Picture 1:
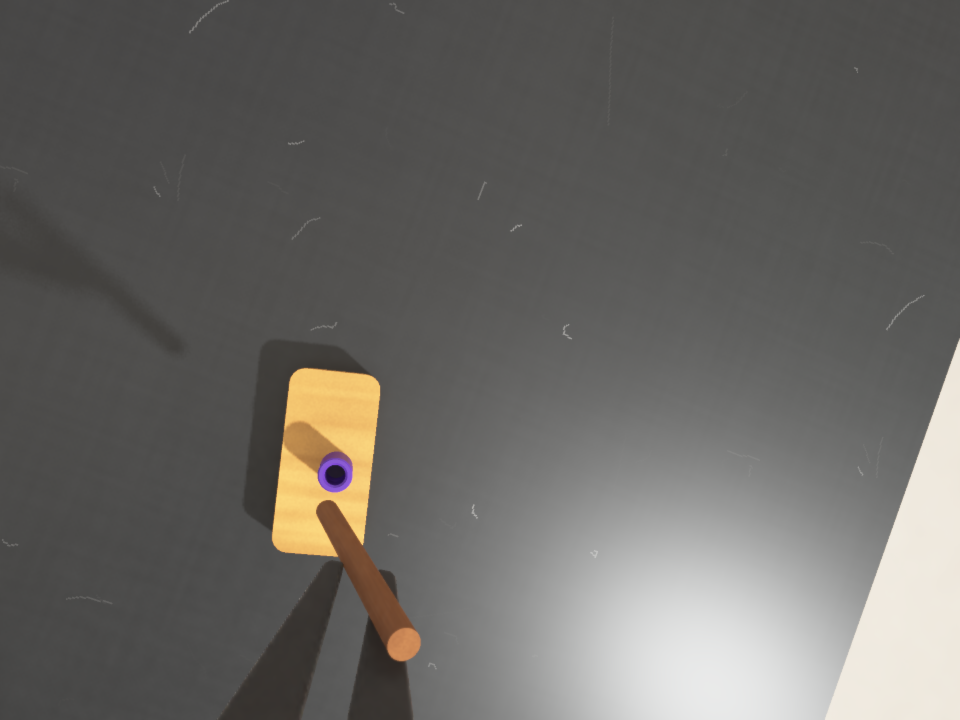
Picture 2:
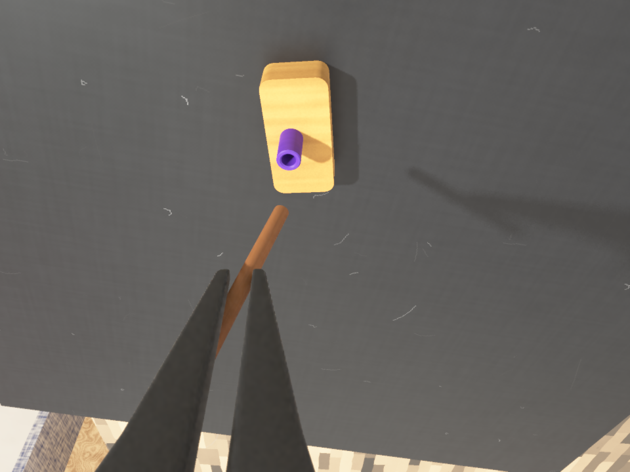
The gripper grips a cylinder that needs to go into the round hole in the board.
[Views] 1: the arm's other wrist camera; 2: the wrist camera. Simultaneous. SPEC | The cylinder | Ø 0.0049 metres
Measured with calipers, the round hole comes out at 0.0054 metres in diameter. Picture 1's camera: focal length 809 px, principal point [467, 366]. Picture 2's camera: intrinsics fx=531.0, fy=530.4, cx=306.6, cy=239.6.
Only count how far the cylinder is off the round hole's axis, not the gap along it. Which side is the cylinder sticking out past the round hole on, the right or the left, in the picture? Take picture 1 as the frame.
left
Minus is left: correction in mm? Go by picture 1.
1 mm
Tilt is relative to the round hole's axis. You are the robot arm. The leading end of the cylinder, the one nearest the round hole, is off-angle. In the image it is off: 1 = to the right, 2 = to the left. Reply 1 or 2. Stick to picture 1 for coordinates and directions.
2
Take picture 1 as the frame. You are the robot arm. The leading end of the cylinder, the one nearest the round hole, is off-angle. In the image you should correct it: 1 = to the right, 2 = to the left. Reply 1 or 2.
1
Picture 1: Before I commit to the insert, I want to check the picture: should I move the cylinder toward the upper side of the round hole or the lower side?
Move it toward the upper side in the picture.
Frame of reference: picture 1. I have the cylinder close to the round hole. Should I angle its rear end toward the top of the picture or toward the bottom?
Top
